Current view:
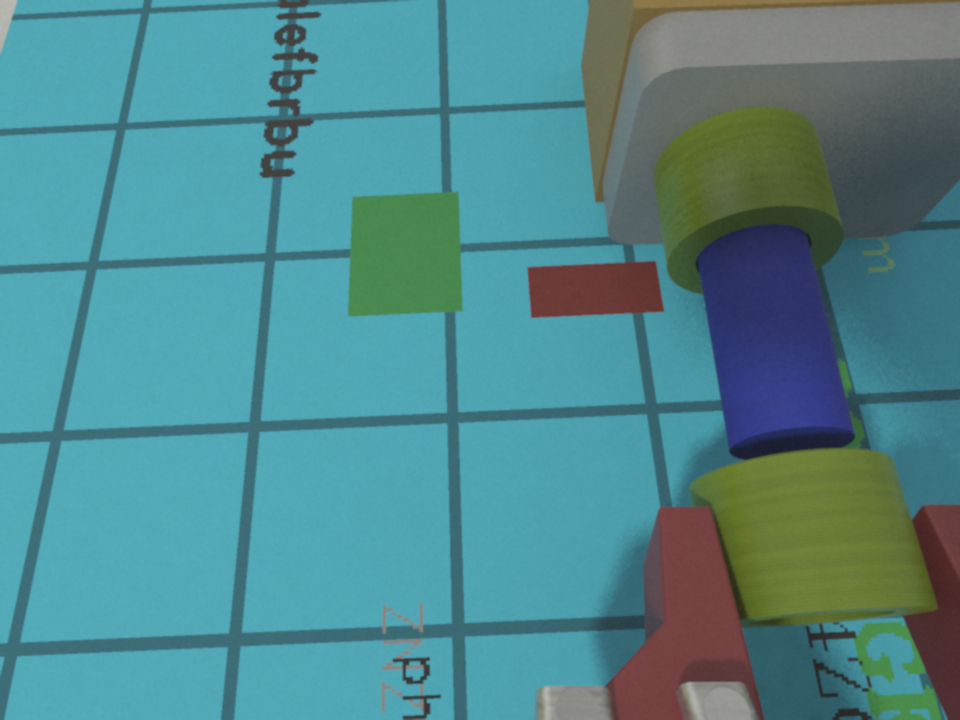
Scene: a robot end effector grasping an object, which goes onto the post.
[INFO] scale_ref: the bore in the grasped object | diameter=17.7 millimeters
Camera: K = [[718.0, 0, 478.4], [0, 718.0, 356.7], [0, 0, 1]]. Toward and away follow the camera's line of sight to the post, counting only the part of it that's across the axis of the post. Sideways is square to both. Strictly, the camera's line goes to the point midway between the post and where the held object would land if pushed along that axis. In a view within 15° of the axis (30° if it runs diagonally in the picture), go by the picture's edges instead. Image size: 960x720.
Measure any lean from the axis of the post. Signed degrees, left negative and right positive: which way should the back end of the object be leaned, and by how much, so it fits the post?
-2°

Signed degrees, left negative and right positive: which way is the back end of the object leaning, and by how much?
+2°

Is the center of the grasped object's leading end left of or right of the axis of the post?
Left

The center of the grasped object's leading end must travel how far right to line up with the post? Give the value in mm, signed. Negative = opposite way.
1

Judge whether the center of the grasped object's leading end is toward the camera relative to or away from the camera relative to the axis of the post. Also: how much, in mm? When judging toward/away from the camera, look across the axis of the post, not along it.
Toward, 1 mm
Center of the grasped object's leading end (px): [786, 476]
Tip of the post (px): [790, 445]
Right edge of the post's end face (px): [855, 436]
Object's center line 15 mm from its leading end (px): [812, 587]
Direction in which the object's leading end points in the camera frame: [-0.05, -0.91, 0.42]
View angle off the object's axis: 77°
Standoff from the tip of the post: 5 mm
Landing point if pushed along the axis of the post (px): [779, 445]
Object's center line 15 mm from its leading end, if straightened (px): [808, 588]
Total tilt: 2°
